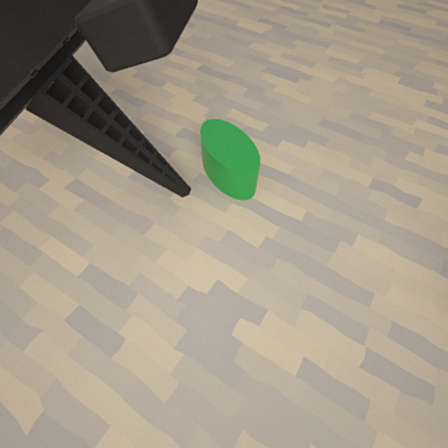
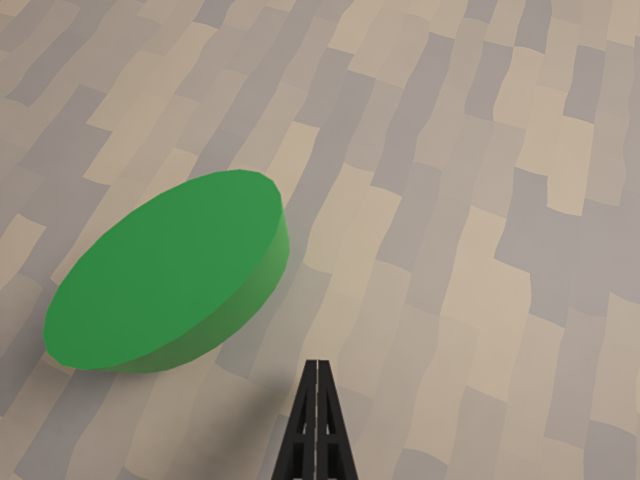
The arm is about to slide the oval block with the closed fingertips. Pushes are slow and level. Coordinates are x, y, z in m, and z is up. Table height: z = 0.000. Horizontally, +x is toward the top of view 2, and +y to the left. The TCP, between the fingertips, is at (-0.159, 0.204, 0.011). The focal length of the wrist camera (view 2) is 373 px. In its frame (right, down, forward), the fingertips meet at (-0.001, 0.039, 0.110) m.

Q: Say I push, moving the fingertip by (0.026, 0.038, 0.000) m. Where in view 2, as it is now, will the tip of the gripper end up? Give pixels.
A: (198, 285)

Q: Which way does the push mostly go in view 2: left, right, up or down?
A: left

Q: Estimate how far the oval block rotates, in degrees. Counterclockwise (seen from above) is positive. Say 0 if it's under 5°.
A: 0

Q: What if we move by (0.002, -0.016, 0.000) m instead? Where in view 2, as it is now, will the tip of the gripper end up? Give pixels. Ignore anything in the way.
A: (370, 364)

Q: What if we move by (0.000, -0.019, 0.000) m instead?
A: (382, 371)
